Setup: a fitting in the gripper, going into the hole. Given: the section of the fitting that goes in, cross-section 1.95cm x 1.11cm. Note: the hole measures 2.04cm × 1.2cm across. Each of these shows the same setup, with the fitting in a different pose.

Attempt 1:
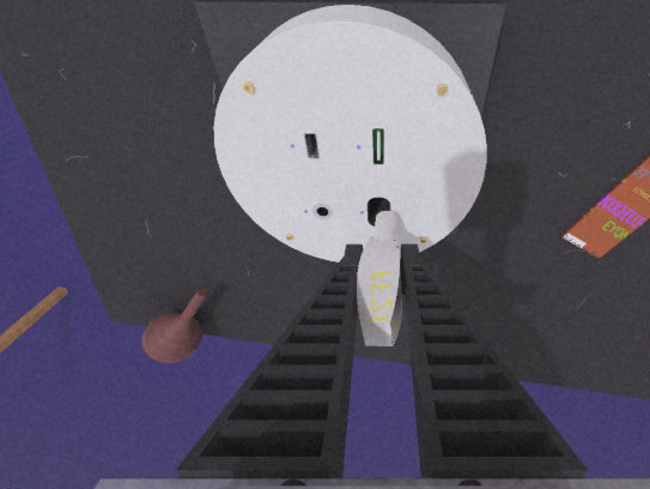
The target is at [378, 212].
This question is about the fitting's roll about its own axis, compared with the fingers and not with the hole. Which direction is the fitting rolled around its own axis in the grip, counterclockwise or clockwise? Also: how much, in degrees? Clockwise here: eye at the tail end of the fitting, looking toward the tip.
Counterclockwise, 4.9 degrees

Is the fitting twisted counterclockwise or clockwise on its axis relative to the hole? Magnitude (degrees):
Counterclockwise, 4.9 degrees

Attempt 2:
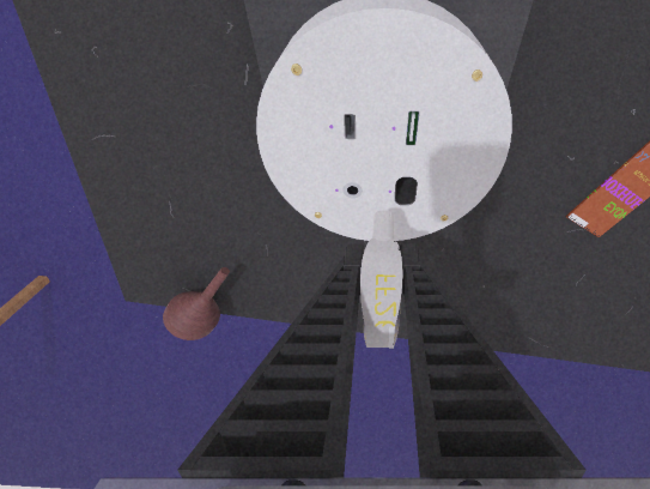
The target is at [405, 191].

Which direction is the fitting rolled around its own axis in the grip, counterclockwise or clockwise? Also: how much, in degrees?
0.0 degrees

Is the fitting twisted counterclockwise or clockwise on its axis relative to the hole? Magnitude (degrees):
Counterclockwise, 1.7 degrees

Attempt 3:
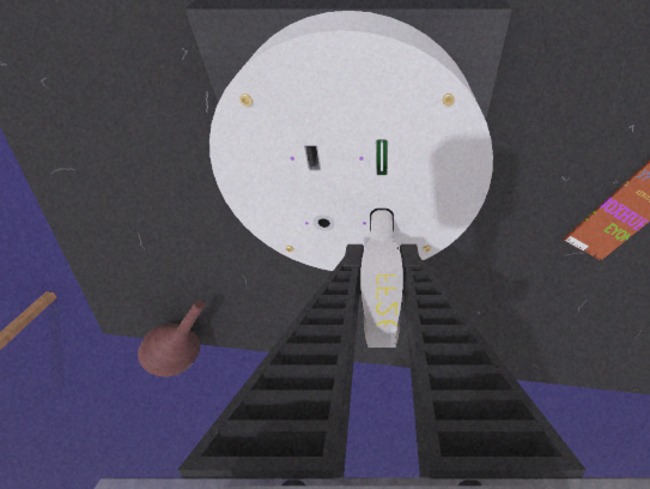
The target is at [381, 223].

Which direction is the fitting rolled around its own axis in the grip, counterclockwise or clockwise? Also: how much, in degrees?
0.0 degrees

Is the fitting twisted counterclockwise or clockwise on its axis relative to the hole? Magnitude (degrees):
0.0 degrees
